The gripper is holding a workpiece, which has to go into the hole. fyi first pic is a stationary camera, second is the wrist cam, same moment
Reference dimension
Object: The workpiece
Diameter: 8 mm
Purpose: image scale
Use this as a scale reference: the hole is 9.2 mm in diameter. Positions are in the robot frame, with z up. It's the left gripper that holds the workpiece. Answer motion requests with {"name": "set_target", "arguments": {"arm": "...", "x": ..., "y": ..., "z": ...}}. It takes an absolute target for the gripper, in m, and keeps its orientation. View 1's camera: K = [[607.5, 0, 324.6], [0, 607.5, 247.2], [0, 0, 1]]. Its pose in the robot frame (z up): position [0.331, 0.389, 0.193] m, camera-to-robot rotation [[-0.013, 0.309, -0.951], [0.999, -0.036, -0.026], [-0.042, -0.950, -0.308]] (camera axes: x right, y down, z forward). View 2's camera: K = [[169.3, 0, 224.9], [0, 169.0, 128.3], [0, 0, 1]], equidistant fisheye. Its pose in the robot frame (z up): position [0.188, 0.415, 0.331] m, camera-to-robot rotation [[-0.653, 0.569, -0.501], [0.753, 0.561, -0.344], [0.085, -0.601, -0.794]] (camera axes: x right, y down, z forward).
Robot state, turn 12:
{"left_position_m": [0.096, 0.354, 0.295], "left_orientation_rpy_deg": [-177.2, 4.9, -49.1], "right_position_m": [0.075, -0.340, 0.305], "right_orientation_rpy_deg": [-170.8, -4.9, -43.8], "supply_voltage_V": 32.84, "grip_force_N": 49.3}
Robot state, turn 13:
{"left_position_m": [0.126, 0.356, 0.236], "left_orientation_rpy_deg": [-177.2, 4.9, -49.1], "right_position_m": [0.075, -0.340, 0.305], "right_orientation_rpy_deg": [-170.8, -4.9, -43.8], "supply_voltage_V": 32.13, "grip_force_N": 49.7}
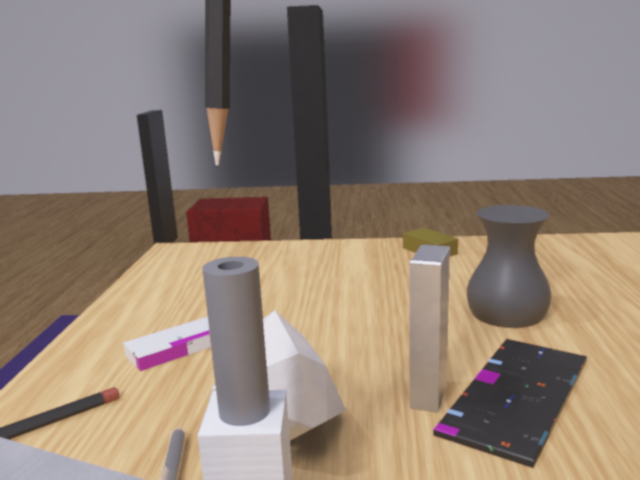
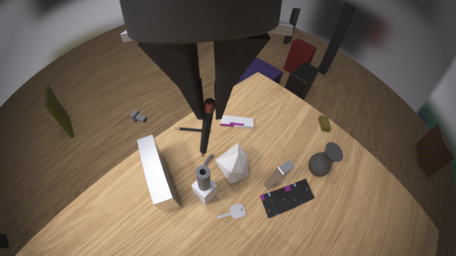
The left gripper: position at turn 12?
[0.096, 0.354, 0.295]
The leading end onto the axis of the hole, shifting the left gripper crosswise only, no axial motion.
{"name": "set_target", "arguments": {"arm": "left", "x": 0.128, "y": 0.358, "z": 0.236}}
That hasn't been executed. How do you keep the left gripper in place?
{"name": "set_target", "arguments": {"arm": "left", "x": 0.126, "y": 0.356, "z": 0.236}}
